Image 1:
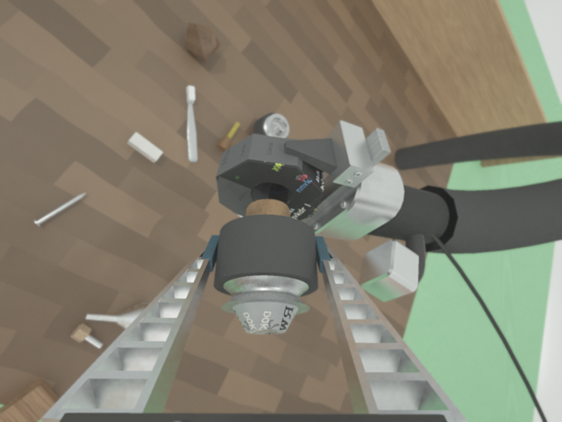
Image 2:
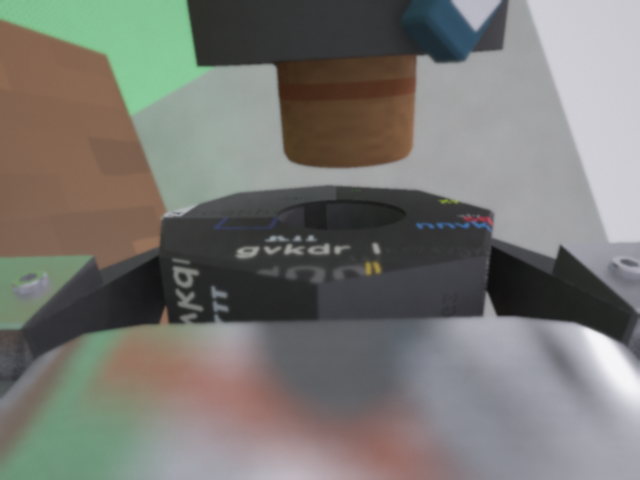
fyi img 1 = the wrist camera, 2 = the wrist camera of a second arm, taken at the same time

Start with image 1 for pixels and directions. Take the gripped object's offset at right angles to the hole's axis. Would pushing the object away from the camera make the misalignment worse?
No

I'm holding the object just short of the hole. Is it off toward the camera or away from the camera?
It's off toward the camera.

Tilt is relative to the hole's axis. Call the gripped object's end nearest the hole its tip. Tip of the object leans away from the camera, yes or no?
No

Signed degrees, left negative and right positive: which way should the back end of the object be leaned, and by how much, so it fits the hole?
-6°

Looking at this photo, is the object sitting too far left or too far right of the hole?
It's sitting too far left.

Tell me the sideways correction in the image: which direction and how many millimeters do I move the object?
Right, 1 mm
